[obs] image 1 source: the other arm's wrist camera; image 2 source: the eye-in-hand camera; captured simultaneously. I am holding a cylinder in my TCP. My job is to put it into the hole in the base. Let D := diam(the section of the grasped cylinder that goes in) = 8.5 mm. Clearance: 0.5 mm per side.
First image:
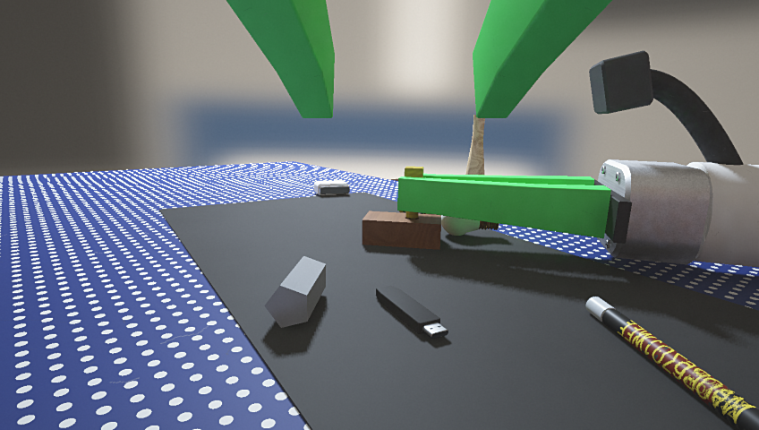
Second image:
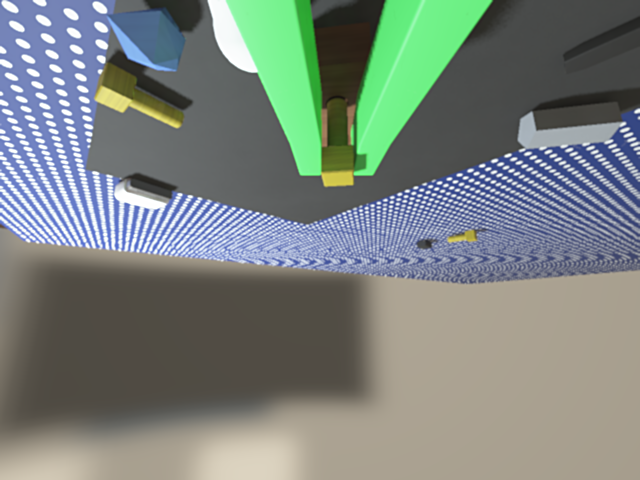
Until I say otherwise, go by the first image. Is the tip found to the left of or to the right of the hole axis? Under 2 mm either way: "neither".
neither
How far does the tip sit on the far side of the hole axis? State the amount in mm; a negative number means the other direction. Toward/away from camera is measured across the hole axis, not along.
0.0
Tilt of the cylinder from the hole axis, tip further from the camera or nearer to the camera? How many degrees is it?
0°
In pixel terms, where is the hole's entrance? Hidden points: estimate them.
[412, 217]
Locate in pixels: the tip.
[412, 217]
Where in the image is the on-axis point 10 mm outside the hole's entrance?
[412, 203]
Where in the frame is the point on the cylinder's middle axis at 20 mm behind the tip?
[413, 188]
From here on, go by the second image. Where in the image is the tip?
[337, 104]
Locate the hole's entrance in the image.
[337, 103]
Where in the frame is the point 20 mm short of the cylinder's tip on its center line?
[337, 146]
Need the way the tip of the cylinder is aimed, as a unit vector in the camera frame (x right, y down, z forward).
[0.00, -0.97, 0.25]
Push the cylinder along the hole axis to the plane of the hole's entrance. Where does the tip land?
[337, 103]
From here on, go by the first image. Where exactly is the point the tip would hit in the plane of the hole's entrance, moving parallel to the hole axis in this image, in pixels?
[412, 217]
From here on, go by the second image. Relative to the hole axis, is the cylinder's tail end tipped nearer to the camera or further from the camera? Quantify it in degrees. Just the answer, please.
0°
